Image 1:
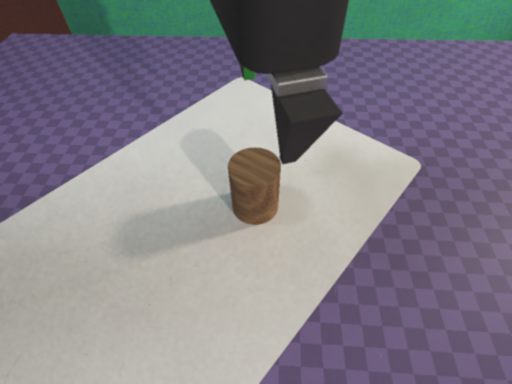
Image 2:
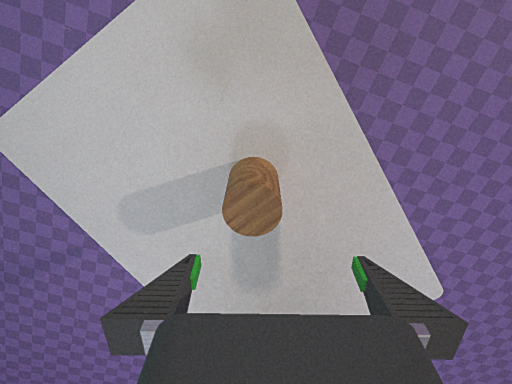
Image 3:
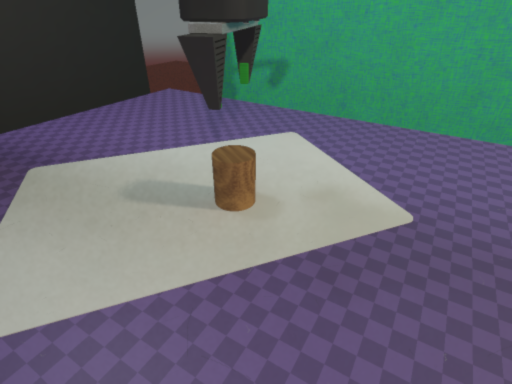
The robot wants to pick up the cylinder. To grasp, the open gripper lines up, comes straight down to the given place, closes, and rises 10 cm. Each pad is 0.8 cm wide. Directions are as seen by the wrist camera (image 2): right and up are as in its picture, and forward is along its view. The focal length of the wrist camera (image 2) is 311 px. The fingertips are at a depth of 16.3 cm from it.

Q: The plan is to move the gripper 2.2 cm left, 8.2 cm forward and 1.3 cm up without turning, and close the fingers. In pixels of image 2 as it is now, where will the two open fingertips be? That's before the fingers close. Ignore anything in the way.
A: [191, 221] and [292, 222]

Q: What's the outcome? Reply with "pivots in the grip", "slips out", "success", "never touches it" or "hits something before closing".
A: slips out
